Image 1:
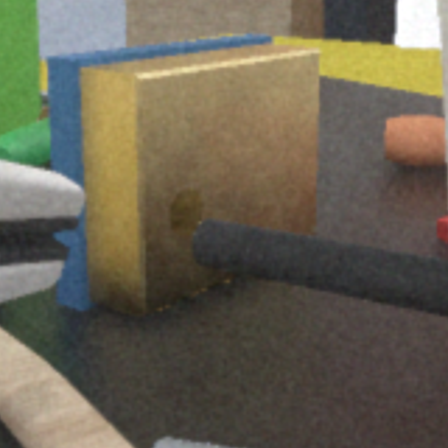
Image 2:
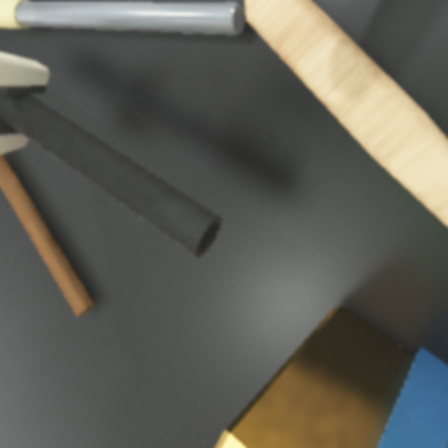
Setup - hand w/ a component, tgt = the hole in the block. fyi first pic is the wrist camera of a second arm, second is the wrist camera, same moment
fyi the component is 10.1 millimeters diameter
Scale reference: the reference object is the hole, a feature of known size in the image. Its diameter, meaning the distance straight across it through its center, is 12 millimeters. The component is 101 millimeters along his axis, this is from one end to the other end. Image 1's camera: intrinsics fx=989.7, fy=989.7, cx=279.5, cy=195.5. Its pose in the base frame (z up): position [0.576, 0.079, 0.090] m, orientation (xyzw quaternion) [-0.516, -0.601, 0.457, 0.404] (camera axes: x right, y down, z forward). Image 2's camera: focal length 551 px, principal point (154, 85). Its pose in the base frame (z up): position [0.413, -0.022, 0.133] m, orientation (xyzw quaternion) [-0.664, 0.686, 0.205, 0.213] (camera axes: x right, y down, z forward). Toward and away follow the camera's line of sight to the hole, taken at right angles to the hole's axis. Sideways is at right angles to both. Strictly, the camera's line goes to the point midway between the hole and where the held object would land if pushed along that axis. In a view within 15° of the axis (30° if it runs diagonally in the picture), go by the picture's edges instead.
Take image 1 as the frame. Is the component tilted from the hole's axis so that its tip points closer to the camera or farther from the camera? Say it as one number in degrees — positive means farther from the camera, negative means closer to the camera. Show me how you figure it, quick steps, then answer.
If it were straight, the component would be seen about 52° from end-on
It's seen about 53° from end-on
Its tail end leans 53 - 52 = 1° farther from the camera, so its tip points closer to the camera
So: -1

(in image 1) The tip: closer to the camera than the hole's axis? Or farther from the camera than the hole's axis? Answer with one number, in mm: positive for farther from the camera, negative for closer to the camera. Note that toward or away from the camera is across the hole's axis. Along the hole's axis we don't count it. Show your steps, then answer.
Image 1: tip at (207, 242), hole at (186, 212)
Image 2: tip at (209, 237), hole at (271, 397)
Let g be the gap along the axis, d the offset away from image 1's camera, and s the offset downward in image 1
s ≈ 5.4 mm
In image 1 it looks 5.6 mm out along the axis: 0.77 g + 0.64 d - 0.01 s = 5.6
In image 2 it looks 27.2 mm out along the axis: 1.0 g - 0.07 d - 0.05 s = 27.2
Solving: g = 25.9 mm, d = -22.3 mm
So: -22.3

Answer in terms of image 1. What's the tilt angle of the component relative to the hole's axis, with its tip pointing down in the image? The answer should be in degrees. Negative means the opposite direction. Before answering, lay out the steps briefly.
Tip at (207, 242)
50 mm back along its center line: (423, 283)
If it were straight, that would be at (418, 294)
The difference has a component of 11.6 px up in the image
At about 5.55 px/mm, that's 11.6 / 5.55 = 2.1 mm
Its tail end leans asin(2.1 / 50) = 2° that way, so its tip points down in the image
So: 2
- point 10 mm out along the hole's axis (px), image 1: (218, 219)
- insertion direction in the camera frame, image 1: [-0.81, -0.16, 0.57]
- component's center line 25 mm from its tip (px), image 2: (123, 179)
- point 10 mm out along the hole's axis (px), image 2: (232, 363)
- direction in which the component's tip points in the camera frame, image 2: [0.77, 0.42, -0.49]
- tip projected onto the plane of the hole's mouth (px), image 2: (315, 315)
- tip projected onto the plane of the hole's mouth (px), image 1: (118, 220)
